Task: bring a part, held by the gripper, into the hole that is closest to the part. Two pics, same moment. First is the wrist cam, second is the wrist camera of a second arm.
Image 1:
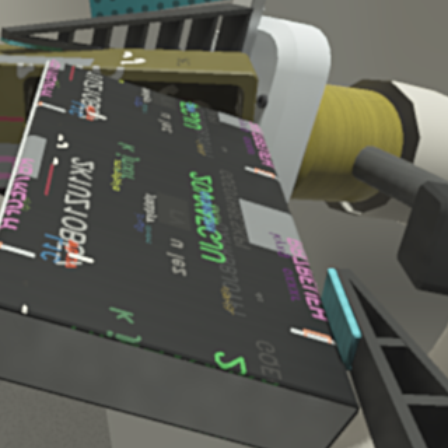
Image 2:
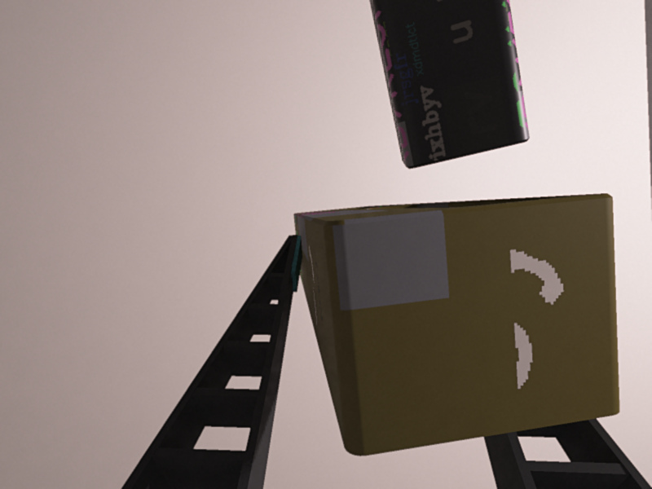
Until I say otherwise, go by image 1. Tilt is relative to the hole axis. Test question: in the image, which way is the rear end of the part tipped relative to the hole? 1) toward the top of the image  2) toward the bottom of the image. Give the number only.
2
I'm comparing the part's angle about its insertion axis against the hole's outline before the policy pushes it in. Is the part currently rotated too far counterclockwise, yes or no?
No.
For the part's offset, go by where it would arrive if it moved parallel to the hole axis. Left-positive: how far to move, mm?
5.7 mm
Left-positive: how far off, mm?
-5.7 mm
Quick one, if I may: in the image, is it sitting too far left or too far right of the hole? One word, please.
right
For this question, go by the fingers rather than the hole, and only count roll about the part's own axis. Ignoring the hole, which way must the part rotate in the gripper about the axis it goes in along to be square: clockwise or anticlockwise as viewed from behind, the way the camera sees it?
anticlockwise
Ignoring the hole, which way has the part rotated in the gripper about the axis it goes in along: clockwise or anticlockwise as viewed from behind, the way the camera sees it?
clockwise
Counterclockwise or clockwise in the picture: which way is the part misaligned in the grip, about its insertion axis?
clockwise
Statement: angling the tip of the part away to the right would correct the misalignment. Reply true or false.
true
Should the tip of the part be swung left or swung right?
It should be swung right.
